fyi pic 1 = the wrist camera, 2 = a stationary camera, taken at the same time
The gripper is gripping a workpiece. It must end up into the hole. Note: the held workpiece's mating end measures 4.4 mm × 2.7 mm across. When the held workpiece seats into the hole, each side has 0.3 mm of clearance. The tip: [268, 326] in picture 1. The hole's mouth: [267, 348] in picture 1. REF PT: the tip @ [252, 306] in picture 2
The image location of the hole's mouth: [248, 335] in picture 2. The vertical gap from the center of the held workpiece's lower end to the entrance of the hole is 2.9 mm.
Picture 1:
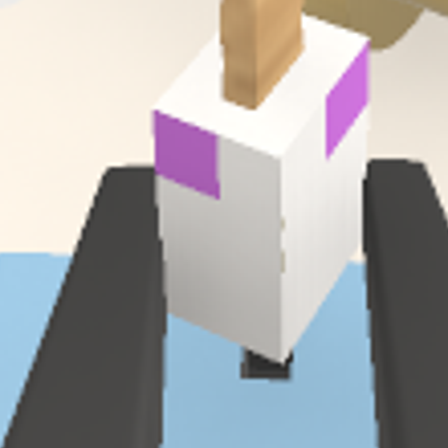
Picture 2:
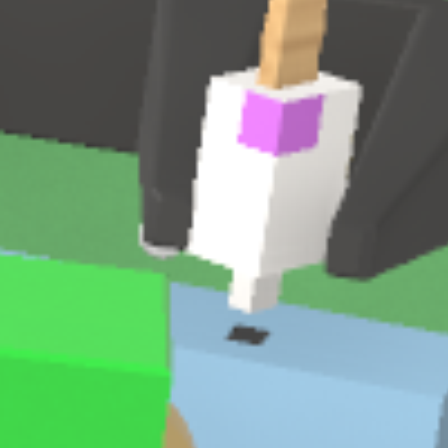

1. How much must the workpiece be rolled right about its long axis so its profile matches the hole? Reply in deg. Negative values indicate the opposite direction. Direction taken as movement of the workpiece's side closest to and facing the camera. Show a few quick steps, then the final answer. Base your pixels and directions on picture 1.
Across its tip, its midline runs from [251, 319] to [284, 333]
Matched to the hole, that would run from [249, 325] to [286, 327]
So it's rolled about 26° left
Final answer: 26

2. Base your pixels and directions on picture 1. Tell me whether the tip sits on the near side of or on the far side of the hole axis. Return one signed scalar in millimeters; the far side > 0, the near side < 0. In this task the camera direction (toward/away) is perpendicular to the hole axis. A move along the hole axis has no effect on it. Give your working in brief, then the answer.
Picture 1: tip at [268, 326], hole at [267, 348]
Picture 2: tip at [252, 306], hole at [248, 335]
Let g be the gap along the axis, d the offset away from picture 1's camera, and s the offset to the right in picture 1
s ≈ 0.1 mm
In picture 1 it looks 1.4 mm out along the axis: 0.64 g + 0.76 d = 1.4
In picture 2 it looks 2.9 mm out along the axis: 0.95 g - 0.3 d + 0.03 s = 2.9
Solving: g = 2.9 mm, d = -0.6 mm
Final answer: -0.6

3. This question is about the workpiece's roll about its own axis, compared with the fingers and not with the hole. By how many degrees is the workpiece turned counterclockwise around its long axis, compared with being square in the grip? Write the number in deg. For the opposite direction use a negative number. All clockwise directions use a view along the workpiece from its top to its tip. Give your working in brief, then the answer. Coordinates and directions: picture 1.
Across its tip, its midline runs from [251, 319] to [284, 333]
Square in the fingers, that would run from [249, 327] to [286, 326]
So it's rolled about 30° clockwise
Final answer: -30
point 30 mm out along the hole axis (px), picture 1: [261, 19]
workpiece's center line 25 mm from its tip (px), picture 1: [263, 51]
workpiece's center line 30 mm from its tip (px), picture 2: [296, 16]
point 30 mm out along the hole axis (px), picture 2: [291, 45]
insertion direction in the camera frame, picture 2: [-0.08, 0.93, 0.35]
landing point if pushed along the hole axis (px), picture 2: [248, 333]
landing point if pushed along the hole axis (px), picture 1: [268, 354]
